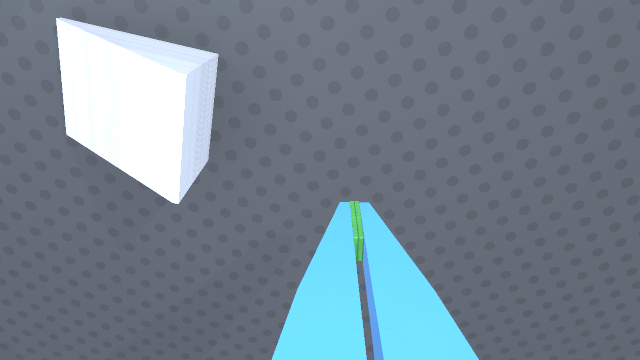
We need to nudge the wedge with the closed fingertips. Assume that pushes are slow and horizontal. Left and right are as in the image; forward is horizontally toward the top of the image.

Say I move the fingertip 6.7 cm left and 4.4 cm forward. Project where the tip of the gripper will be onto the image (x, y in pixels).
(150, 92)

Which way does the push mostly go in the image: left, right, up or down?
left

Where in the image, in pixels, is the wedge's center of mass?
(148, 108)

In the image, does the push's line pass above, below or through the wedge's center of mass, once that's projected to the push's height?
Above it

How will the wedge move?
It slides, and turns counterclockwise by about 25° (seen from above).
